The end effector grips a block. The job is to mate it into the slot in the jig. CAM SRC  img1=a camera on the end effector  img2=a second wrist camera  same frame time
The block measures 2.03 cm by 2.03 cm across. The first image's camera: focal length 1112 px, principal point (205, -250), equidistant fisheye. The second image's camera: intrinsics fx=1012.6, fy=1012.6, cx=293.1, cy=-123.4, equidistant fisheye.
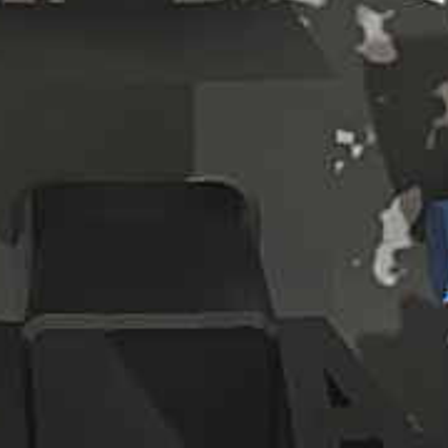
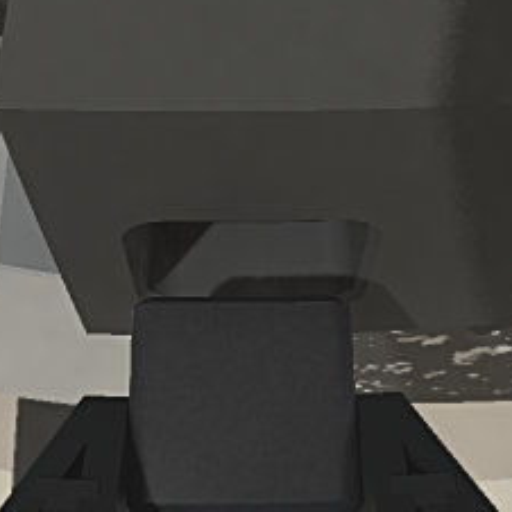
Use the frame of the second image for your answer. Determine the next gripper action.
Shift the block 1.2 mm right. Then slide it straight in.
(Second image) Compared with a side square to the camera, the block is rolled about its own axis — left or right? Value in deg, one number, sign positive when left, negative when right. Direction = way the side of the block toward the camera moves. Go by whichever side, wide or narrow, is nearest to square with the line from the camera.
0
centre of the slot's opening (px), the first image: (137, 286)
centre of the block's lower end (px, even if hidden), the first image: (149, 311)
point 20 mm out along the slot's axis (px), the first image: (137, 386)
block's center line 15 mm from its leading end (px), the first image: (151, 390)
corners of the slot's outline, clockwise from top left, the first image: (20, 185), (250, 183), (248, 376), (31, 378)
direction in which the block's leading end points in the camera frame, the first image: [-0.06, 0.02, 1.00]
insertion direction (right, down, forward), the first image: [-0.06, 0.02, 1.00]
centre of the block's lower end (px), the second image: (241, 328)
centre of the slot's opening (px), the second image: (251, 270)
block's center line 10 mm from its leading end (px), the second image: (243, 423)
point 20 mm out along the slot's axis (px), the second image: (256, 459)
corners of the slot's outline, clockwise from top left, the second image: (128, 225), (375, 222), (353, 304), (149, 306)
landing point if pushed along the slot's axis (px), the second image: (240, 271)
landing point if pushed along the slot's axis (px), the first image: (148, 284)
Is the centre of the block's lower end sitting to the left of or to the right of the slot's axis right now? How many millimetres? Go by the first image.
1.1 mm right
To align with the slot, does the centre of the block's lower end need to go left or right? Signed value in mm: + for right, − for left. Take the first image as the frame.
-1.1
